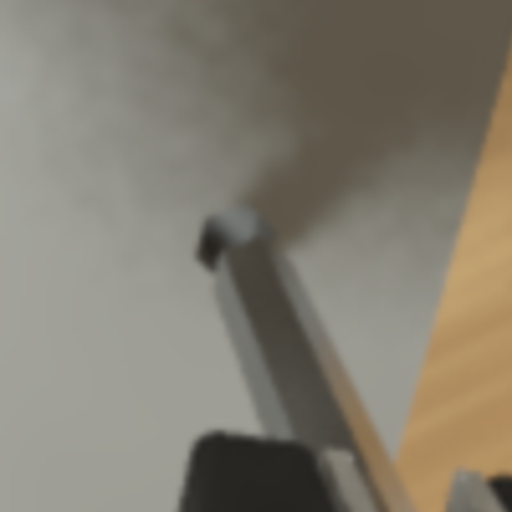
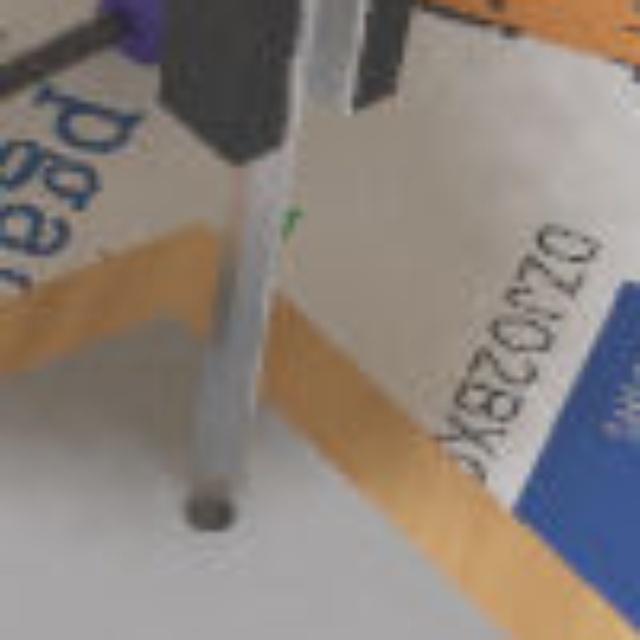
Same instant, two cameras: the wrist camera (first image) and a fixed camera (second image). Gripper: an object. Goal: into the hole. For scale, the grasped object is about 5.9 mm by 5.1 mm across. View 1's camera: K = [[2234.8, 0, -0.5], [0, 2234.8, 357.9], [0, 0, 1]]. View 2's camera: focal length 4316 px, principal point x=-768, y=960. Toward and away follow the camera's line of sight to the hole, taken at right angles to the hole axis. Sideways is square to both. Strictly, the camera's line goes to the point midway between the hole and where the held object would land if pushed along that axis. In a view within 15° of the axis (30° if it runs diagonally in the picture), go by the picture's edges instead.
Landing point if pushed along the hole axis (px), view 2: x=208, y=513
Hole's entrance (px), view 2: x=209, y=512
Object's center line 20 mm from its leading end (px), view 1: x=290, y=366
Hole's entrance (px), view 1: x=235, y=244
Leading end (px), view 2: x=218, y=462
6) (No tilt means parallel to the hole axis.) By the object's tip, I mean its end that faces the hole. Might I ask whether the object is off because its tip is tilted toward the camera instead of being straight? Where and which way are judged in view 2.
No
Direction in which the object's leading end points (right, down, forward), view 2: [0.07, 0.63, 0.77]
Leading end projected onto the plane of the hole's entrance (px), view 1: x=234, y=244
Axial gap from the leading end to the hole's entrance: 7.4 mm
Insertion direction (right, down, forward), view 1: [-0.07, -0.34, 0.94]
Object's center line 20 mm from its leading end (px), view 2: x=239, y=323
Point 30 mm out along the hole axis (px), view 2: x=255, y=301
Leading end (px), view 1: x=251, y=274
